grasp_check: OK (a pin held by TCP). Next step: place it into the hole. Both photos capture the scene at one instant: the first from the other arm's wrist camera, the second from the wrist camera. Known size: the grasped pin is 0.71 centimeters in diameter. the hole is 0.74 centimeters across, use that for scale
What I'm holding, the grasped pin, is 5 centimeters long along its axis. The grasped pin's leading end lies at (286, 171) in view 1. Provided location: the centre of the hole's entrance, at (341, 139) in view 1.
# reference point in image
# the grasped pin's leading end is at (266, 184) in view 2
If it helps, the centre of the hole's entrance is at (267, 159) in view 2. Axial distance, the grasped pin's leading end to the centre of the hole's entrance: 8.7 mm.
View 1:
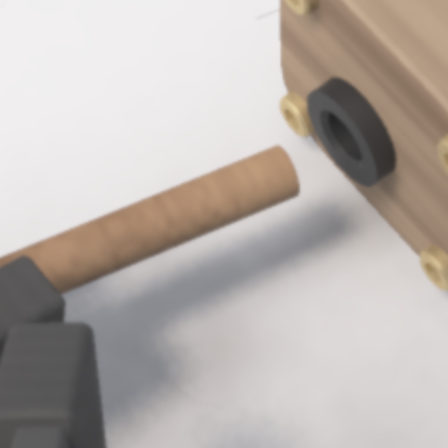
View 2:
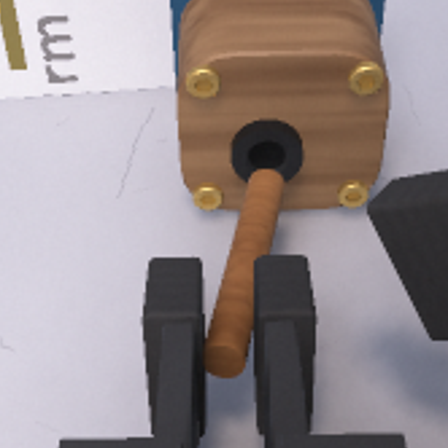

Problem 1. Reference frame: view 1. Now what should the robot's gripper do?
Swing the pin's tail end 12 degrees down in the image, pivoting on its tip. Move the pin 1 mm down in the image. Then guide it straight in.
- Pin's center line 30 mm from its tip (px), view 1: (73, 258)
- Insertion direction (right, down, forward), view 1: [0.78, -0.59, 0.21]
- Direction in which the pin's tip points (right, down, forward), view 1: [0.88, -0.41, 0.26]
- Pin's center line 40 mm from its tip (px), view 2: (233, 320)
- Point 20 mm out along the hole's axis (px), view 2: (271, 226)
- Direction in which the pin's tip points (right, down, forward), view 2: [0.17, -0.67, 0.72]
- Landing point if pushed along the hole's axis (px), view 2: (265, 156)
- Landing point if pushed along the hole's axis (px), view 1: (339, 134)
